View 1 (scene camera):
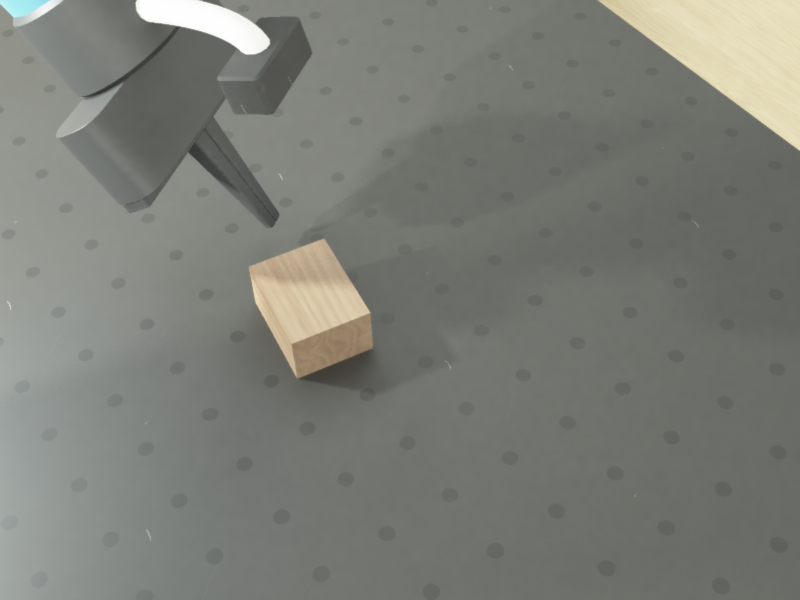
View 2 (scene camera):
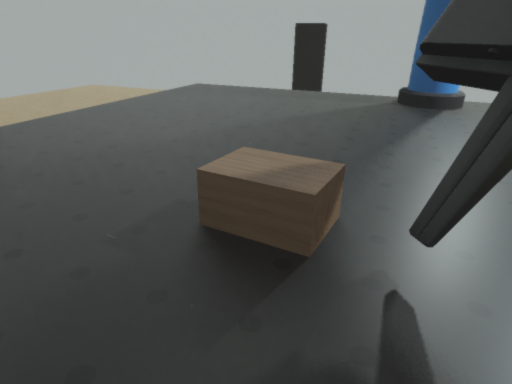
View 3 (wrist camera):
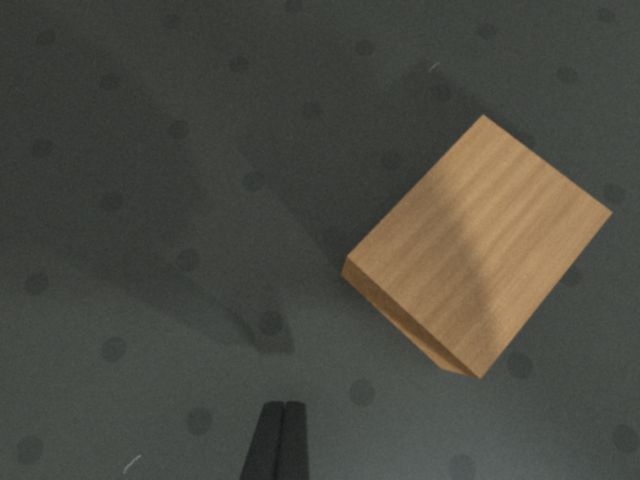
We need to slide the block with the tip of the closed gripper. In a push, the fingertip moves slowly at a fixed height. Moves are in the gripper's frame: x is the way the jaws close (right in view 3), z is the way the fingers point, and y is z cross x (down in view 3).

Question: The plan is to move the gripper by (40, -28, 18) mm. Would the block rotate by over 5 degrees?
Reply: No.

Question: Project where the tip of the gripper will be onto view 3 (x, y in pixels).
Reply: (417, 290)
